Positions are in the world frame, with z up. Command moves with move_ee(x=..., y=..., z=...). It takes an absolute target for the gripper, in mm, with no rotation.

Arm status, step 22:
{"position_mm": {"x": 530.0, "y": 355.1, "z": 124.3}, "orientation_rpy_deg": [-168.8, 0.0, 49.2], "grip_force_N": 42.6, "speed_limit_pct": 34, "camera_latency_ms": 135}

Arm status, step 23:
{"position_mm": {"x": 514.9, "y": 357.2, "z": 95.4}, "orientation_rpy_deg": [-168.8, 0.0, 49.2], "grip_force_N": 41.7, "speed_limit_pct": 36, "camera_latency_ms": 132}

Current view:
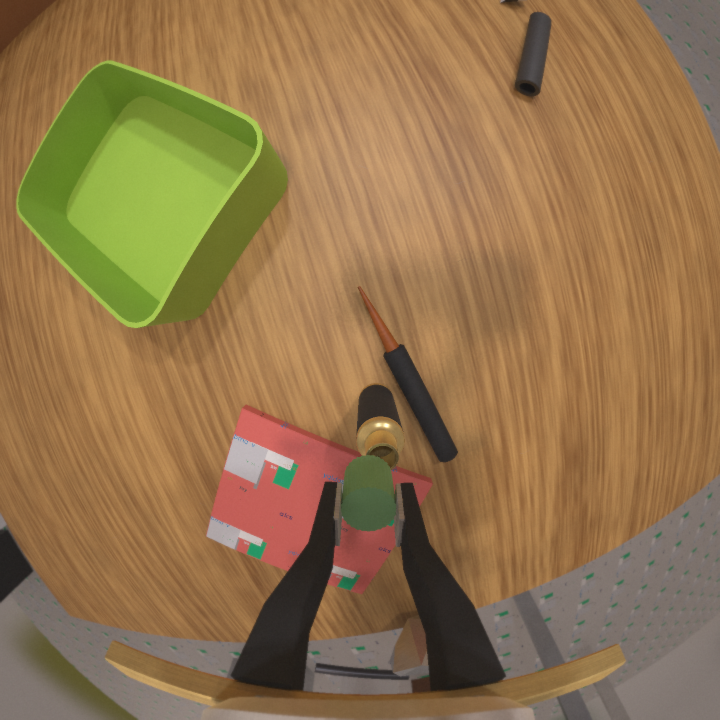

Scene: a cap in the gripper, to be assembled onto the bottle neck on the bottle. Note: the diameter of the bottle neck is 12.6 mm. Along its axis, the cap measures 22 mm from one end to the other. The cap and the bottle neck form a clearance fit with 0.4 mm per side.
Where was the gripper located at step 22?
{"x": 530.0, "y": 355.1, "z": 124.3}
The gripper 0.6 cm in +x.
move_ee(x=520.9, y=357.2, z=95.4)
